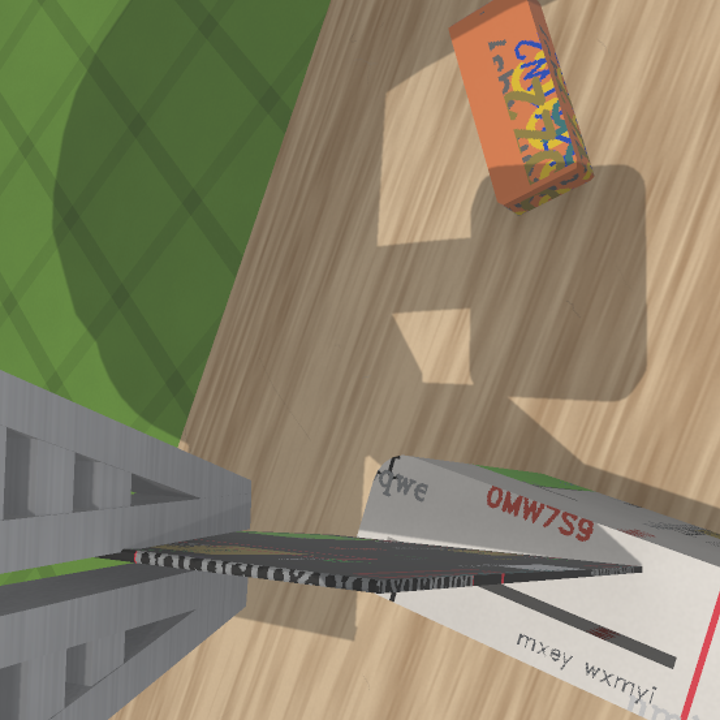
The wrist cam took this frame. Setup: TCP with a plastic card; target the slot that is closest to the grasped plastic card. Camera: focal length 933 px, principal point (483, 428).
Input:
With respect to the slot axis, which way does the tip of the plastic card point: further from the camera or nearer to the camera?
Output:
Further
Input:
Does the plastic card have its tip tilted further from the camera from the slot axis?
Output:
Yes
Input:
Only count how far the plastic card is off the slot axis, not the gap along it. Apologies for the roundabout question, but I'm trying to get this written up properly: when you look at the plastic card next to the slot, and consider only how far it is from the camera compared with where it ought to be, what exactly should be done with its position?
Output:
Move it closer to the camera
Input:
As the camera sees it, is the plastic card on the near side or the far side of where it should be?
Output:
the far side
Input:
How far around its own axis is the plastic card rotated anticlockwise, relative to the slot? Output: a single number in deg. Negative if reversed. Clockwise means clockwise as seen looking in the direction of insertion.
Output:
14
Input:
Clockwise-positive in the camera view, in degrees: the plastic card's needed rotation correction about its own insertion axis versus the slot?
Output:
14°
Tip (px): (477, 552)
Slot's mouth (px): (517, 597)
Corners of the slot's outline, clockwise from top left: (389, 537), (674, 656), (670, 668), (386, 547)
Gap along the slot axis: 4.8 mm
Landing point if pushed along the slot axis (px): (491, 551)
